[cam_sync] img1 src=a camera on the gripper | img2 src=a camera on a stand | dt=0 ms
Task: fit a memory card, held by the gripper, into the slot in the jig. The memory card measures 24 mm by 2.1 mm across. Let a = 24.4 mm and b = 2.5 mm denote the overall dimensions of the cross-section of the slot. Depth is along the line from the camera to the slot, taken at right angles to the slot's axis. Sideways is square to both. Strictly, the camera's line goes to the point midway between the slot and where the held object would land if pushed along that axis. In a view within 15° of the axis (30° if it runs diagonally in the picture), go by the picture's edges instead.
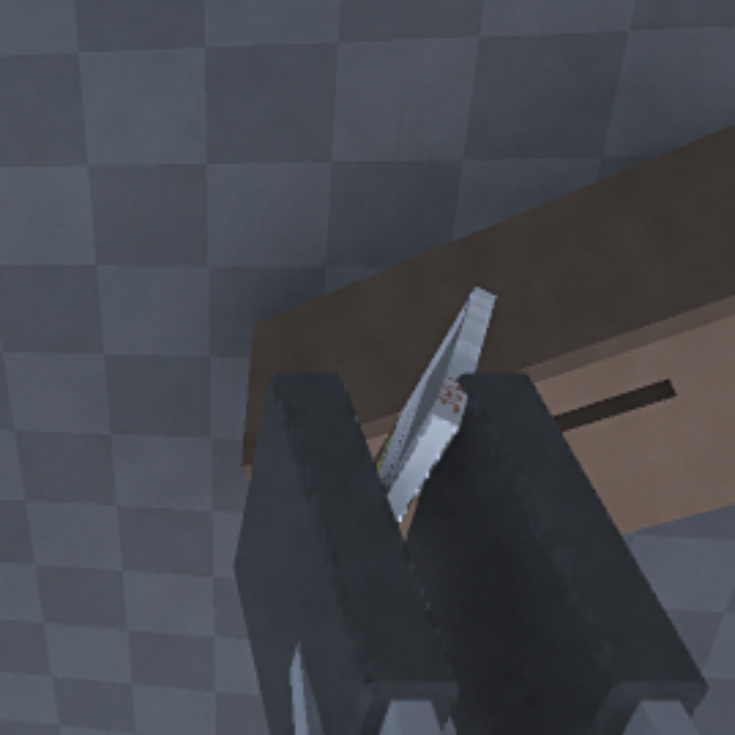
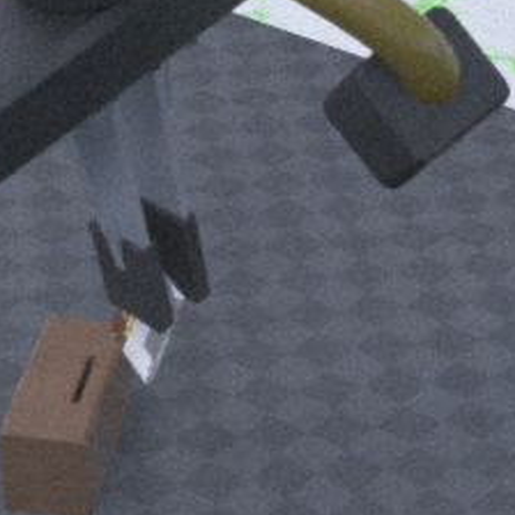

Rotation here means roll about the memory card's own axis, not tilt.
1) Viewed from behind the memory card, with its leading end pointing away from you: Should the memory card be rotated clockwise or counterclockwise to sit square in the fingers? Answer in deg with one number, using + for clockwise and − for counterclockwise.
-18
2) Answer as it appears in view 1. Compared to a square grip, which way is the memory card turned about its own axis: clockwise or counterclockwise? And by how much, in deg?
18° clockwise
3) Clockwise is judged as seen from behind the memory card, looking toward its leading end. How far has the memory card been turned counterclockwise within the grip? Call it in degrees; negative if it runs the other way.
-18
